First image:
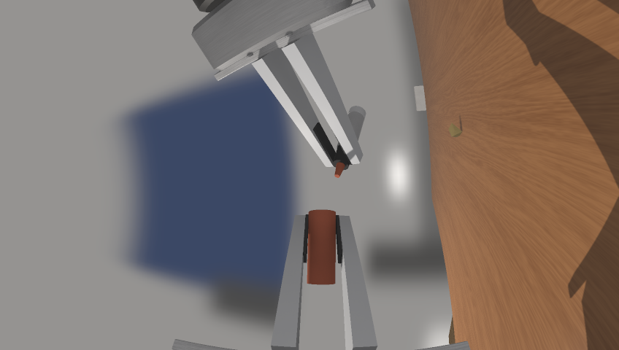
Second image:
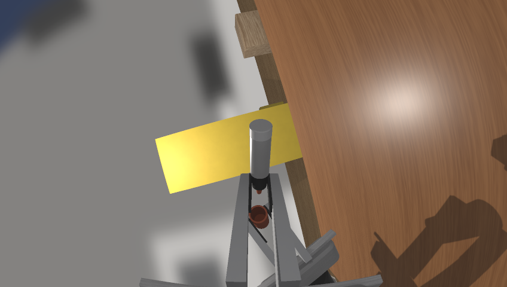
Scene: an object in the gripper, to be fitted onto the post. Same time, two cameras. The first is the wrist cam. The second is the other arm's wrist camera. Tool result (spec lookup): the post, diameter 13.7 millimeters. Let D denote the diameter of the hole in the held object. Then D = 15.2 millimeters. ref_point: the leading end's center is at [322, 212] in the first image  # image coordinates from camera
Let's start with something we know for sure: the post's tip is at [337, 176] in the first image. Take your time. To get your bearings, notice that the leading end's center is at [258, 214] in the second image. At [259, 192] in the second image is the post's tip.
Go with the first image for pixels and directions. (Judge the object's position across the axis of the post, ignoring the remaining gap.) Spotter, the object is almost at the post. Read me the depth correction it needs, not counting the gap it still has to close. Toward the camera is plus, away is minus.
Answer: -1.7 mm

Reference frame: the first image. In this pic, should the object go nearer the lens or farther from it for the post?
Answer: Farther

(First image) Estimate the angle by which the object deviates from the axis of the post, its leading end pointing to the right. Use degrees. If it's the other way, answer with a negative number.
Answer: -18

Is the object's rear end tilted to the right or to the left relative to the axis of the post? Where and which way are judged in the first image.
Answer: Right

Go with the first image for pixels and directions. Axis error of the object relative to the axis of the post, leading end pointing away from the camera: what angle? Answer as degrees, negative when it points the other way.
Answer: -14

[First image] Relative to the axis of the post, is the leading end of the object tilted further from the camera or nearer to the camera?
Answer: Nearer
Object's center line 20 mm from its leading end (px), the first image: [321, 241]
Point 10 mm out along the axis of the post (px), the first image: [333, 187]
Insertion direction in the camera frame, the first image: [0.32, -0.80, 0.51]
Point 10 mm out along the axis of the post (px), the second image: [258, 198]
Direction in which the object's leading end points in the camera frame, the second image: [-0.10, -0.47, -0.88]
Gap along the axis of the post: 32.3 mm
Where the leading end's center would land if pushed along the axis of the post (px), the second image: [258, 194]
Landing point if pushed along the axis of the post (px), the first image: [335, 174]
